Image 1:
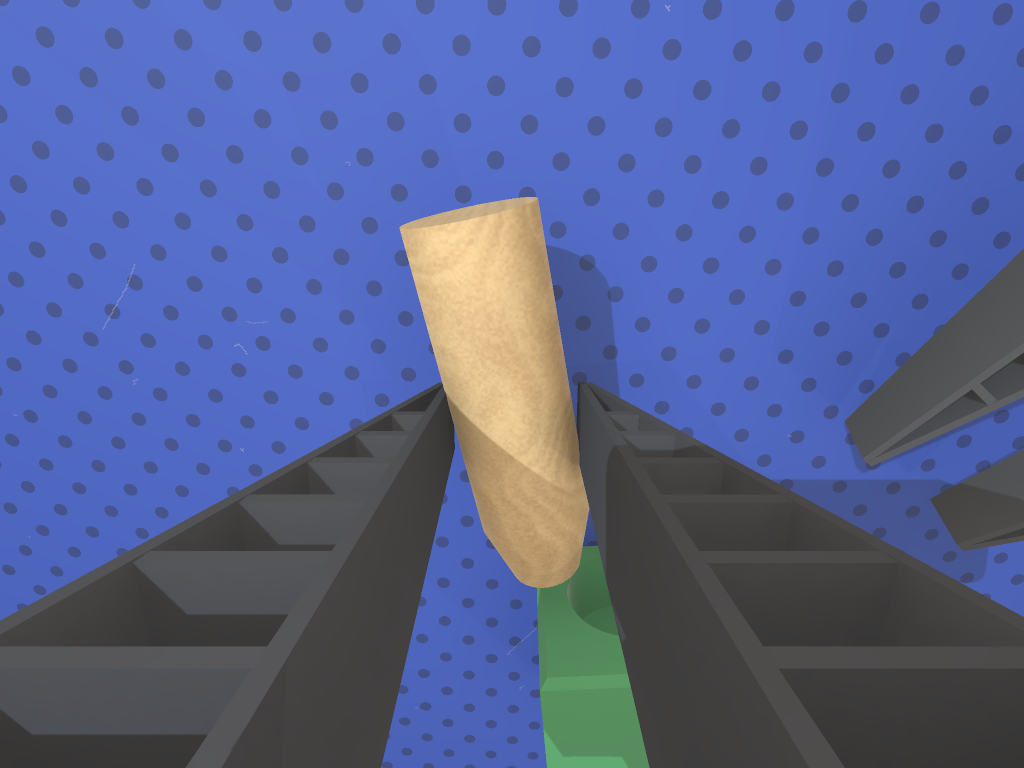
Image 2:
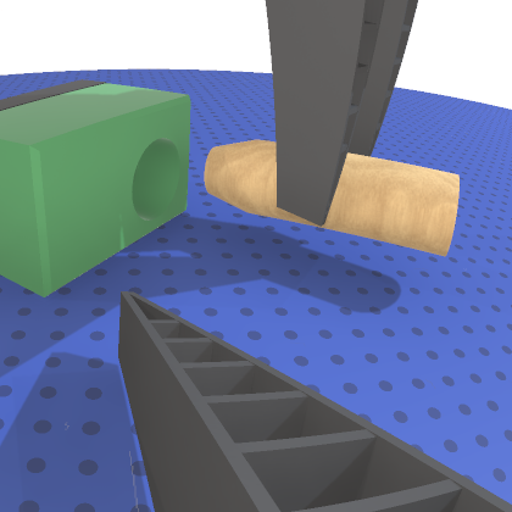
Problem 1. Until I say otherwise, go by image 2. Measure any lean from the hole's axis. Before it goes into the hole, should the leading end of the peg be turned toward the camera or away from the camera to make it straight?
away
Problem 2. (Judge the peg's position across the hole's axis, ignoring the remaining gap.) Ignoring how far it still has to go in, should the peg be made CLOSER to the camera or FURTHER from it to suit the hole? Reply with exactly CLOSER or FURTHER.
CLOSER
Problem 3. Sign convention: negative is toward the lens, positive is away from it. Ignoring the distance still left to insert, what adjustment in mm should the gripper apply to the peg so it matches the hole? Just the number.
-19.3
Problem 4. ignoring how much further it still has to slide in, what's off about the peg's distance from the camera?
it's too far
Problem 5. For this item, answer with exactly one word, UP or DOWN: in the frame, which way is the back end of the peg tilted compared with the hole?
UP
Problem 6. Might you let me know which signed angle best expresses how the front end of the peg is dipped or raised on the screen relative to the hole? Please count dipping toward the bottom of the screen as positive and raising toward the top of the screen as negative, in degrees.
+7°
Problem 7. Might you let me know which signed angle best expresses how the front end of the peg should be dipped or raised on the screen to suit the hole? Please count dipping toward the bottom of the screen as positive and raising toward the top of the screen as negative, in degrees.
-7°
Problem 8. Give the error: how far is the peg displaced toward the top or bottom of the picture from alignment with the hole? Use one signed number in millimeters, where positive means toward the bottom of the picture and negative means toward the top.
-9.2 mm
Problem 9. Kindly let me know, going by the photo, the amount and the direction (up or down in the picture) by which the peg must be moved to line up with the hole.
Down, 9.2 mm
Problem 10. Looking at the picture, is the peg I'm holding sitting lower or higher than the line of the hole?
higher
